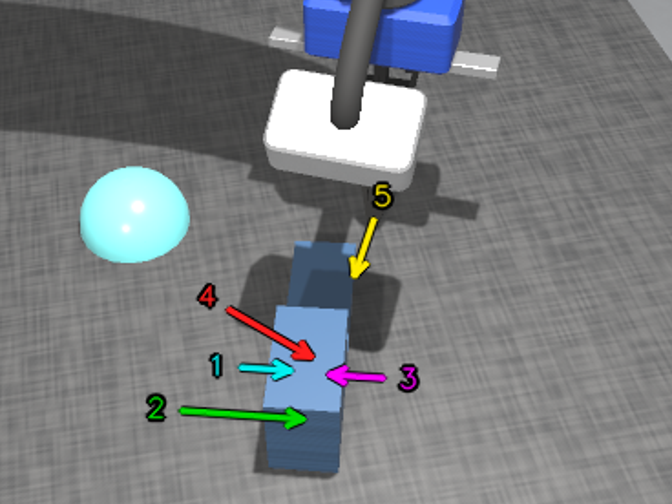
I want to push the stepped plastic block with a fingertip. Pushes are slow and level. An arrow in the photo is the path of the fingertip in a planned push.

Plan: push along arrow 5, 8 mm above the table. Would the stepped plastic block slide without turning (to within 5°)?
Yes
